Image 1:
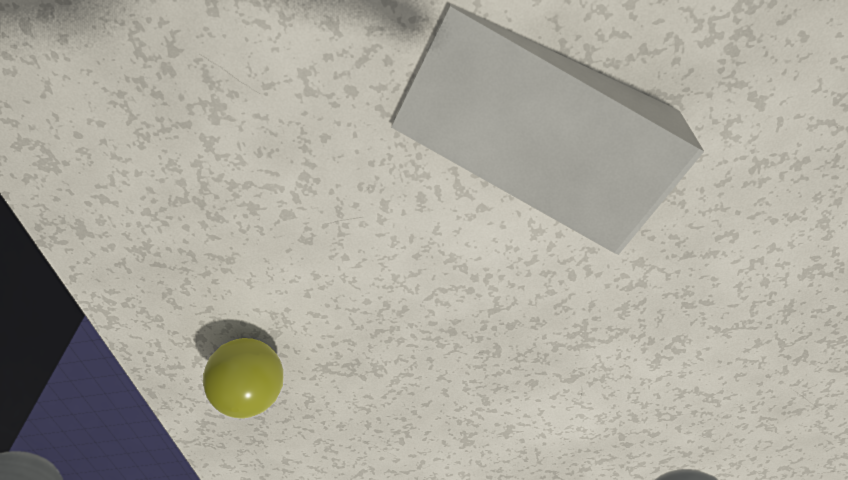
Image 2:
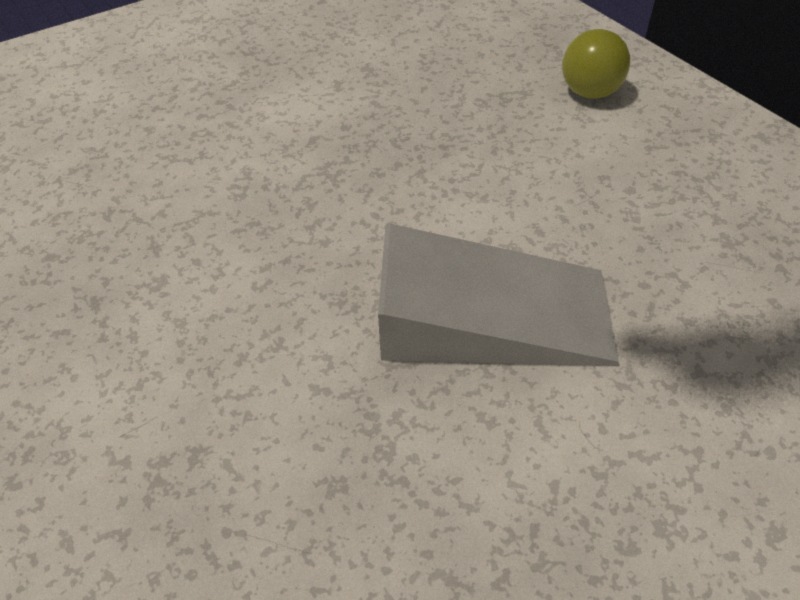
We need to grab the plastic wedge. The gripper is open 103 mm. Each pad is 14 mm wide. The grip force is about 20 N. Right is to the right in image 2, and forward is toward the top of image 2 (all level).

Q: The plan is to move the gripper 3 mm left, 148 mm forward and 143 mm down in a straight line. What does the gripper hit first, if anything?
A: Nothing
